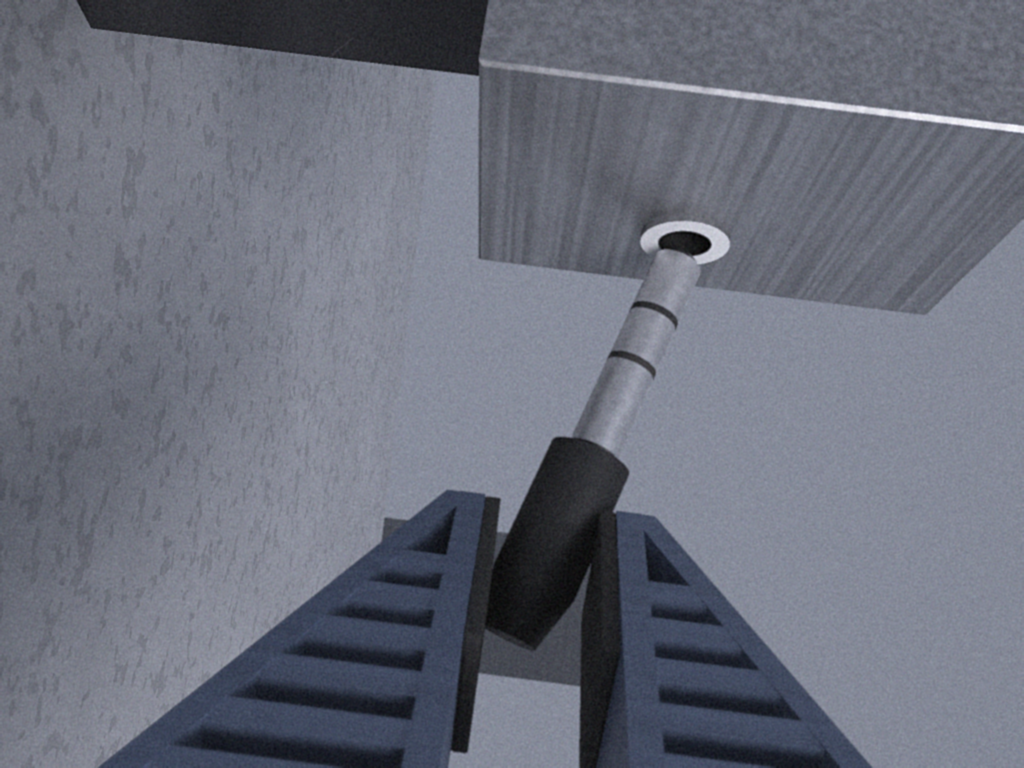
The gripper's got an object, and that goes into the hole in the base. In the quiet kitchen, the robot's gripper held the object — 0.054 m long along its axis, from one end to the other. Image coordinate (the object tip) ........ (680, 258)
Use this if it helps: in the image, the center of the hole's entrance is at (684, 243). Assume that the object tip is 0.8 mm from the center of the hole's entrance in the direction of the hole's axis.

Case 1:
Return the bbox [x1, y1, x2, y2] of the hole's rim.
[657, 230, 711, 256]

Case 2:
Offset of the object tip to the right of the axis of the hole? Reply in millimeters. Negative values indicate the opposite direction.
-0.4

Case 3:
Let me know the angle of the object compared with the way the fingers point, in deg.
44

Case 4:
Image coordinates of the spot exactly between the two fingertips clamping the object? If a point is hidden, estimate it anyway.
(542, 558)

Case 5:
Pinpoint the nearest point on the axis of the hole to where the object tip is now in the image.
(684, 249)

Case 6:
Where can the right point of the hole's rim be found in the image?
(711, 245)

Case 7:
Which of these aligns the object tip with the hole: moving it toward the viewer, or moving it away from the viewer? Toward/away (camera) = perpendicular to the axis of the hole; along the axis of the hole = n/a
Toward

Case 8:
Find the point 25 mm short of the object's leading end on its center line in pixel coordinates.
(606, 422)

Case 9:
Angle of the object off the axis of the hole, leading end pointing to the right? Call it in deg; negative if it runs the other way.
+18

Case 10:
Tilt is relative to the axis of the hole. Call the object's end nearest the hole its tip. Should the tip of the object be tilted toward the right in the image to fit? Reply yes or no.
no

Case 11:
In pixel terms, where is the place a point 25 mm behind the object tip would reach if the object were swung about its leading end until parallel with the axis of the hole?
(667, 438)

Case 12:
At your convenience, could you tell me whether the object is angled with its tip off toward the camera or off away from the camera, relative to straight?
Away

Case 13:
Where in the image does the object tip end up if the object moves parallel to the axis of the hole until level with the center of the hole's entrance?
(680, 252)
